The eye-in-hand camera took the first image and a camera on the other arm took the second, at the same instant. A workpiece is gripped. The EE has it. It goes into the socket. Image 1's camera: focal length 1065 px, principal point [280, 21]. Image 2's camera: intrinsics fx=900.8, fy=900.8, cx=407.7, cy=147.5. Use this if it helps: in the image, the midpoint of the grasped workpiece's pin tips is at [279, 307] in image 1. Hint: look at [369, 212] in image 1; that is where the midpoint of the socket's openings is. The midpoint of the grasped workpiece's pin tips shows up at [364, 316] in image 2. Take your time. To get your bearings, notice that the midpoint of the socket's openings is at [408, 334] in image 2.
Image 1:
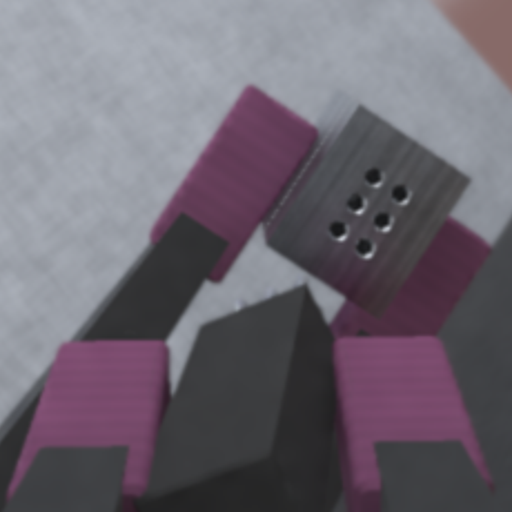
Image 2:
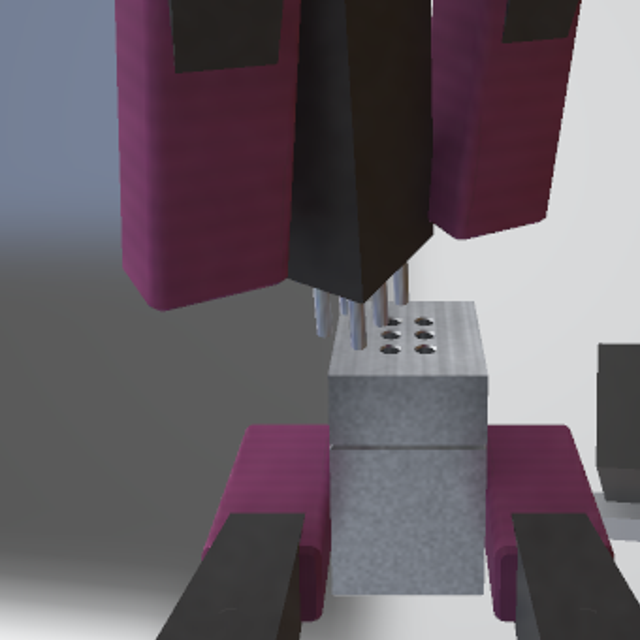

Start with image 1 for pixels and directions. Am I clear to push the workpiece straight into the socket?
Not yet. Tilt the workpiece's back end 9° right and 11° up in the image, pivoting on its leading end. Roll it 31° counterclockwise, as seen from its back end. Move the workpiece 10.2 mm right and 8.3 mm up in the image. Then push it straight in.
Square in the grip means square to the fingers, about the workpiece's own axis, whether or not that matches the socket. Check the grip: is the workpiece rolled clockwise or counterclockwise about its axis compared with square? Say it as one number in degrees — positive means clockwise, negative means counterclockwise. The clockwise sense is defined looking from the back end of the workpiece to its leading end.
-26
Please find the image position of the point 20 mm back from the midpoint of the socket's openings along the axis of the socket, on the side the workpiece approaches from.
[397, 254]
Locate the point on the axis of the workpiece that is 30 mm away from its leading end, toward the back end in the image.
[231, 496]
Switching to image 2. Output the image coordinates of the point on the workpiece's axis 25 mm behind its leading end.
[348, 50]
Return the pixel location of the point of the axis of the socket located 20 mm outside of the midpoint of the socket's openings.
[408, 146]
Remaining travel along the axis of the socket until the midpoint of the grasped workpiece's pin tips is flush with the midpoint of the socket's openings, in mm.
7.3 mm
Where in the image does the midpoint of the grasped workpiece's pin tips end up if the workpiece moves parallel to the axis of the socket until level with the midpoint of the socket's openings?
[365, 392]
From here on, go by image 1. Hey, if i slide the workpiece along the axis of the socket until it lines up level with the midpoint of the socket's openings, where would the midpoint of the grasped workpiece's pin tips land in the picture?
[276, 288]
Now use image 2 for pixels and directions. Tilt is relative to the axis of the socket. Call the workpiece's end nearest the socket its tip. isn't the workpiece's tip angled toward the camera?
no
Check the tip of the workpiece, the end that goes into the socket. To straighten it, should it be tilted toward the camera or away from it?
Toward the camera
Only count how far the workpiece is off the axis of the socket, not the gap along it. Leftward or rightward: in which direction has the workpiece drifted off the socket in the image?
Leftward
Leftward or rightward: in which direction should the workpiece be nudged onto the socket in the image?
Rightward
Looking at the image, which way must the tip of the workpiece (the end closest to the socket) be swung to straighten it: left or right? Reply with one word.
left
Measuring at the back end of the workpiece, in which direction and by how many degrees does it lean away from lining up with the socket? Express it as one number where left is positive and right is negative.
+2°
